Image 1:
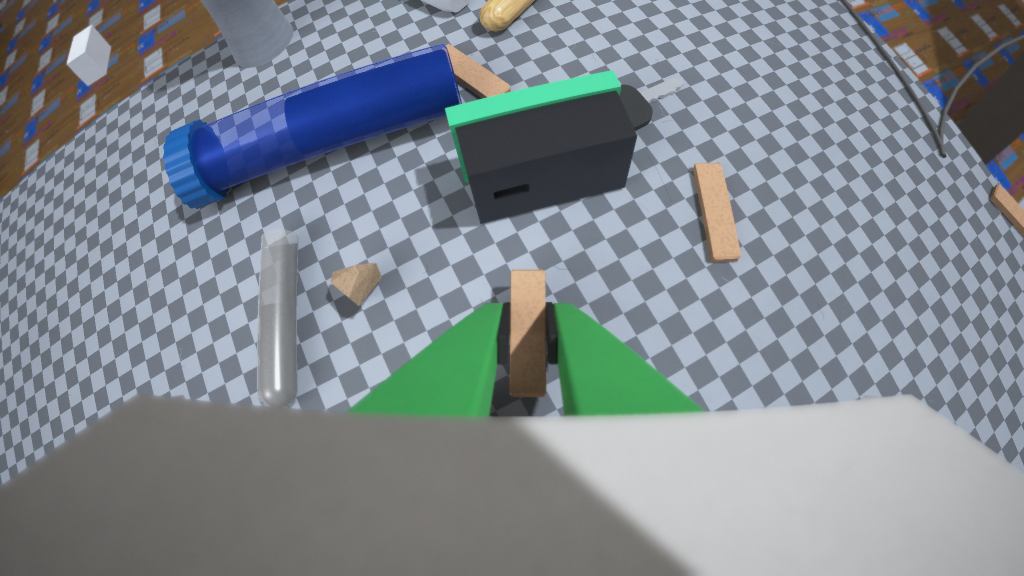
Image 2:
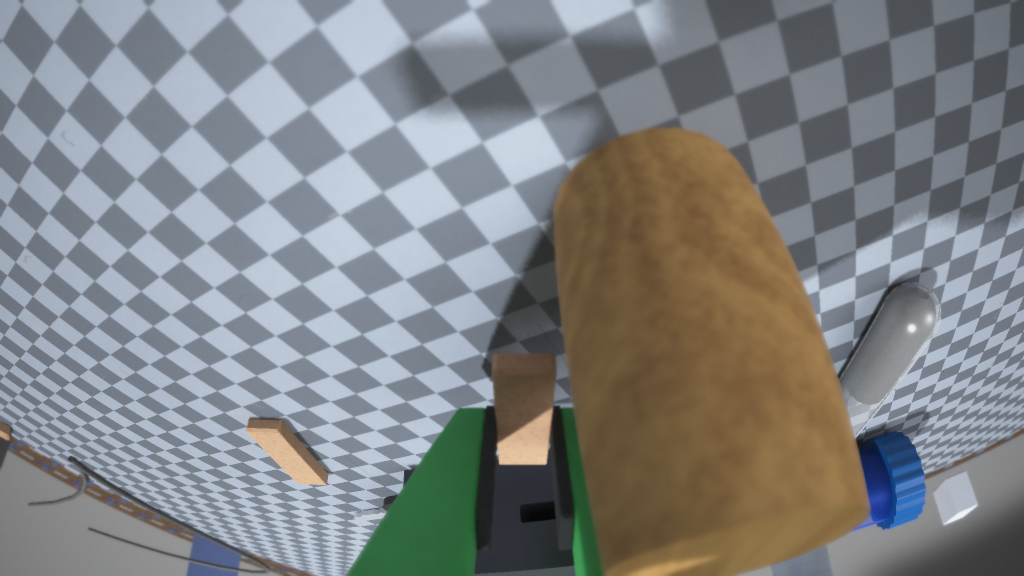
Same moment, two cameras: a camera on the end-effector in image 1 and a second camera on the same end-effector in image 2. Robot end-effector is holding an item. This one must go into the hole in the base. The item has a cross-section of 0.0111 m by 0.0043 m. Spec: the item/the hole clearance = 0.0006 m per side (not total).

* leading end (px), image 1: (528, 271)
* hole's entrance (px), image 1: (511, 191)
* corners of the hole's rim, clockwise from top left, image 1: (493, 192), (529, 183), (529, 191), (494, 200)
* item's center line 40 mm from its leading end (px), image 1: (528, 394)
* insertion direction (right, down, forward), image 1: [-0.26, -0.91, 0.33]
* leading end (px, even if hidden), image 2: (522, 457)
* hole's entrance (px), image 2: (541, 511)
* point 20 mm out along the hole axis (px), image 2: (523, 488)
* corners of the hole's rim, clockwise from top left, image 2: (519, 504), (563, 499), (564, 518), (520, 523)
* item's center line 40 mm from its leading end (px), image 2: (524, 362)
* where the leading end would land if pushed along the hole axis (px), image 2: (547, 493)
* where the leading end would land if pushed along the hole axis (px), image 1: (507, 200)
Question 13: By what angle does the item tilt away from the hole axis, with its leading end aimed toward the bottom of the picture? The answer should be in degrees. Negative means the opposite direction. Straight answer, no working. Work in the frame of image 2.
1.0
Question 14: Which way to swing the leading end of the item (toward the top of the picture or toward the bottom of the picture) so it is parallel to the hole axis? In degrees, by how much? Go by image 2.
up, 1.0°
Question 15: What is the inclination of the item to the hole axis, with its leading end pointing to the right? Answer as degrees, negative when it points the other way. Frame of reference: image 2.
-15.1
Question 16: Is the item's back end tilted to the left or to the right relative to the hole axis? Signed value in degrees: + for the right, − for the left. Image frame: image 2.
15.1
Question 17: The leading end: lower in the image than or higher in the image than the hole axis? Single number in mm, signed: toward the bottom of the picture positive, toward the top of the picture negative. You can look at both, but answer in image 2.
-5
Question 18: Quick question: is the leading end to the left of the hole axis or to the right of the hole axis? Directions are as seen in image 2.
right
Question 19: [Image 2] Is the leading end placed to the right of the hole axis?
yes
